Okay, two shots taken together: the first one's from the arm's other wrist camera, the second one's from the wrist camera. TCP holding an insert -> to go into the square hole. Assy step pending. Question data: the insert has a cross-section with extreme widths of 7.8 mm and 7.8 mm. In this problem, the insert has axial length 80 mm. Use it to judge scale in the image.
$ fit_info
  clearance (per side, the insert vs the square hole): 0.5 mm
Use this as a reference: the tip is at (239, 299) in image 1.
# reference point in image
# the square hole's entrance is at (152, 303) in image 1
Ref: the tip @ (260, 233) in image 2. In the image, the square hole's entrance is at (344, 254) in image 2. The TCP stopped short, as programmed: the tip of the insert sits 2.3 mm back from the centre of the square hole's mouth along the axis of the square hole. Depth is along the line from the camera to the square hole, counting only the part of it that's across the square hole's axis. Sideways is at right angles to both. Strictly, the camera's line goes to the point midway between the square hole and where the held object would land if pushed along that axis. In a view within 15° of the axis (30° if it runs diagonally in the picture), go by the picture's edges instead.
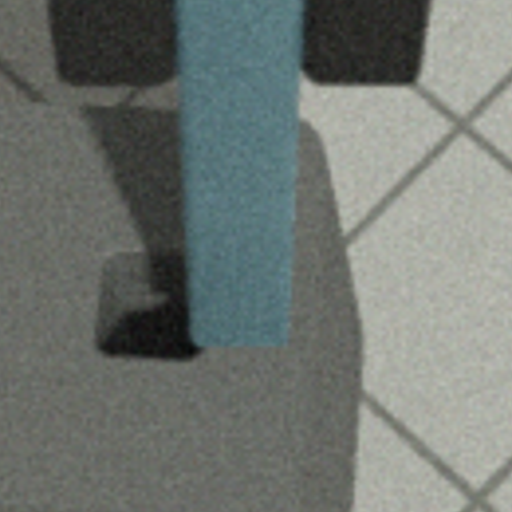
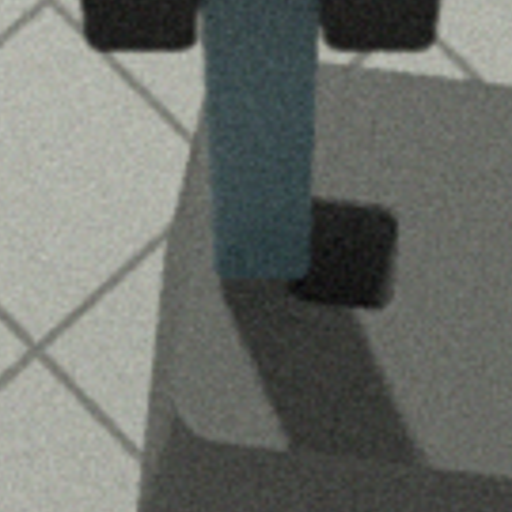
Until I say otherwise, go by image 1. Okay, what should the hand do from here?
Tilt the insert's top 6° left and 3° to the far side, pivoting on its tip. Twist it 5° clockwise, as seen from its top. Move the insert 7 mm left and 3 mm to the far side. Then push it straight in.
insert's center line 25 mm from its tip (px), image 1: (238, 184)
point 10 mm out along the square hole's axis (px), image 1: (134, 258)
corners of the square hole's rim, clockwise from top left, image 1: (103, 248), (212, 253), (201, 359), (91, 353)
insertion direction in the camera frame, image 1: [0.14, 0.46, 0.88]
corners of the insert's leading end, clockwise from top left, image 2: (213, 189), (307, 189), (308, 279), (212, 278)
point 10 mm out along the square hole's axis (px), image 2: (361, 216)
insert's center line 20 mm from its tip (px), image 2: (260, 146)
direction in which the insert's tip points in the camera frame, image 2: [0.03, 0.44, 0.90]
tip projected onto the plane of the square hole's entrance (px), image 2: (257, 242)
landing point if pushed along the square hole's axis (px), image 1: (242, 309)

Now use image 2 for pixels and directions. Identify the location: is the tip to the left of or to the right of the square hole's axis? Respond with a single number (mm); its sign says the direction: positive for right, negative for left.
-7
